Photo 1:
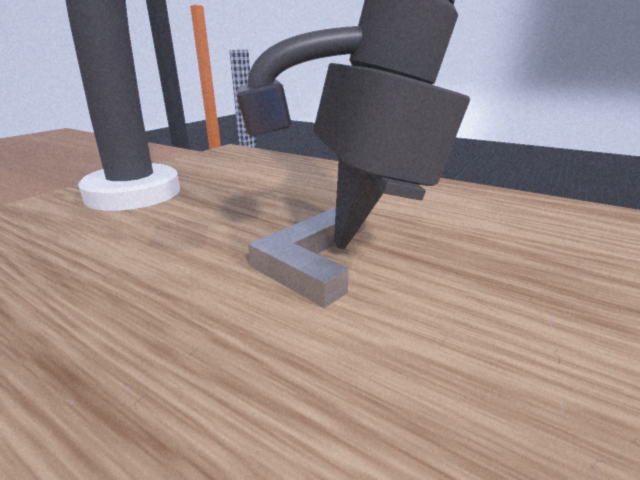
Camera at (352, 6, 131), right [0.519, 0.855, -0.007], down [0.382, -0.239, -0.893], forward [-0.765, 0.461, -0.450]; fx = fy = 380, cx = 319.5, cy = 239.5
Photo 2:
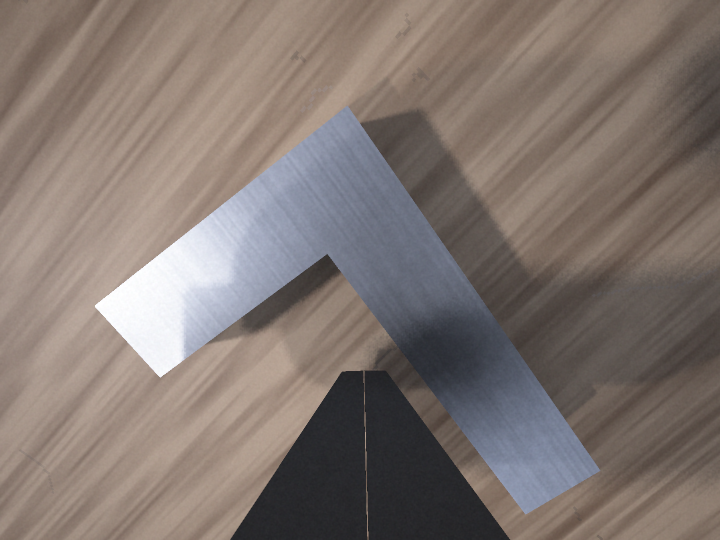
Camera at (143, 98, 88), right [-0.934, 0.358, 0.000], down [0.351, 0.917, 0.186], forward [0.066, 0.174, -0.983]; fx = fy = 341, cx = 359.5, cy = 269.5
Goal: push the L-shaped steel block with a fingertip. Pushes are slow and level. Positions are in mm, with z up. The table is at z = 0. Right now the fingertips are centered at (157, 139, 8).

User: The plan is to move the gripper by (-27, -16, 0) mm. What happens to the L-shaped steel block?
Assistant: It slides, and turns counterclockwise by about 25° (seen from above).

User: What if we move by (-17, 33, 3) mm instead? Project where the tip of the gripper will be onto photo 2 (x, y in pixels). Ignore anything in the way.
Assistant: (472, 472)

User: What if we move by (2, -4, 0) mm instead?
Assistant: (349, 366)

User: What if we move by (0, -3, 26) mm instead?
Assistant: (360, 436)
